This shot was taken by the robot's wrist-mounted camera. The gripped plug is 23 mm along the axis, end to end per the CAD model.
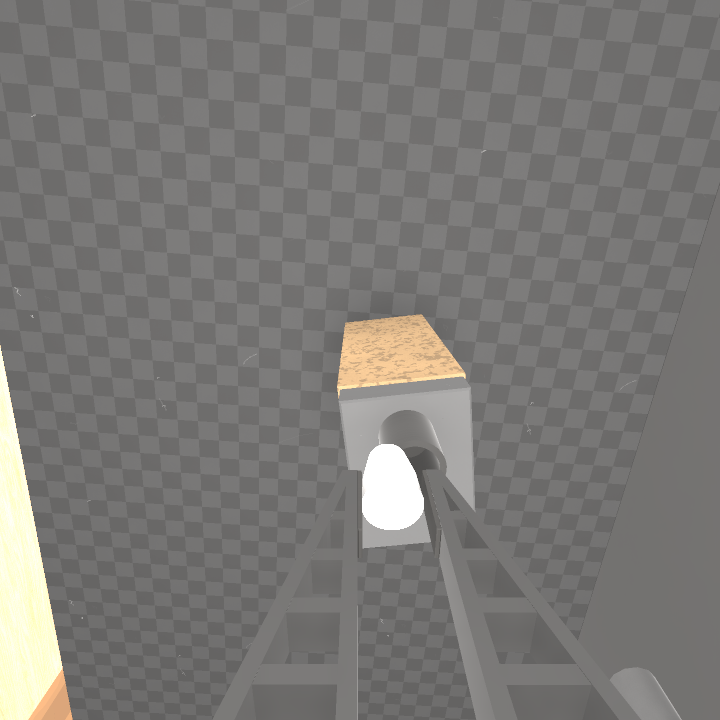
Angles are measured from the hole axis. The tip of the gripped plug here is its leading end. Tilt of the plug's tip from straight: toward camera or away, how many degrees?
Toward, 3°

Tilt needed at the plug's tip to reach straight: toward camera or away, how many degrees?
Away, 3°

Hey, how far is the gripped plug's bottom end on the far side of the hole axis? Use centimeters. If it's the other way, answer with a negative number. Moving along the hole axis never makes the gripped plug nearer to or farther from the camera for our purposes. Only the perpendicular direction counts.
-0.8

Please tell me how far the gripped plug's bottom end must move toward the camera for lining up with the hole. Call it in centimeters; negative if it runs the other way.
-0.8

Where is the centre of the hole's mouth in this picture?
(414, 469)

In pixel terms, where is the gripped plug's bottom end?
(387, 460)

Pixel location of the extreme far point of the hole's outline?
(418, 490)

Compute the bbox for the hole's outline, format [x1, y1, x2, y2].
[388, 446, 439, 491]

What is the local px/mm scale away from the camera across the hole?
2.4

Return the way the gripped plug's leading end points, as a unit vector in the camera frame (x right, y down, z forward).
[0.00, -0.35, 0.94]

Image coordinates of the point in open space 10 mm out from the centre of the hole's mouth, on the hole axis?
(418, 485)

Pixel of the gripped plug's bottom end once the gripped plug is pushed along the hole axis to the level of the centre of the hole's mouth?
(386, 455)

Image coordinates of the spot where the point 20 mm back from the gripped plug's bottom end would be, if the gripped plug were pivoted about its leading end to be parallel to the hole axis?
(391, 495)
